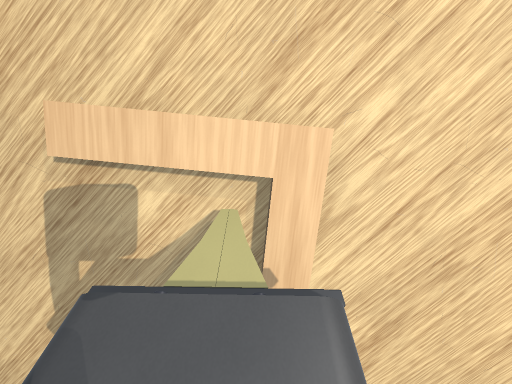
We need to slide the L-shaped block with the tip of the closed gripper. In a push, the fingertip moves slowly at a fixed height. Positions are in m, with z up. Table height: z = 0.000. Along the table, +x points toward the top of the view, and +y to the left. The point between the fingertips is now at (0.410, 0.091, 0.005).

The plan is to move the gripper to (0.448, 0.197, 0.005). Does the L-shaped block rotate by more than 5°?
No.
